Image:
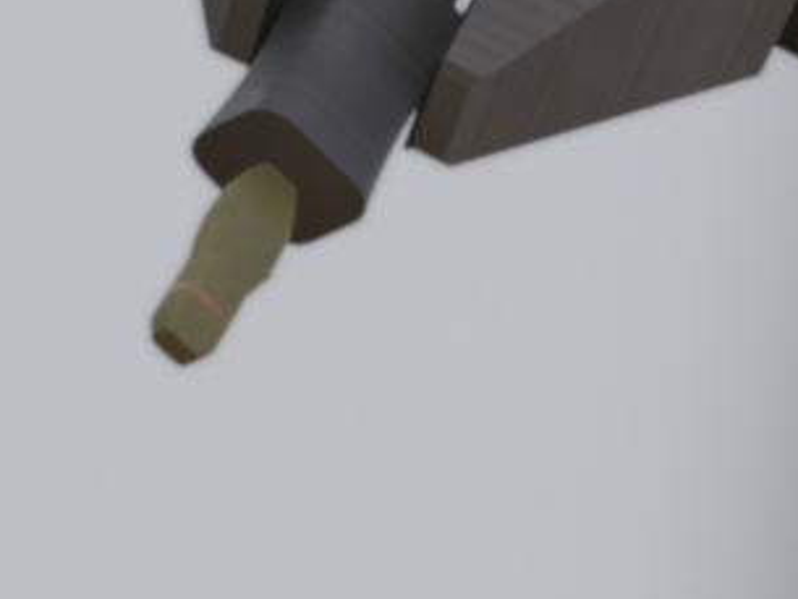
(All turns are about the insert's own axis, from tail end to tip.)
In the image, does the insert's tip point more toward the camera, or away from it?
toward
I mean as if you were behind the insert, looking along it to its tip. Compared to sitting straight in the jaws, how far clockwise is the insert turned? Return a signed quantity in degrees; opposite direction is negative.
-30
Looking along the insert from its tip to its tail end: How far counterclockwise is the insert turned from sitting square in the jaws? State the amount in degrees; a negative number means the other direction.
-30
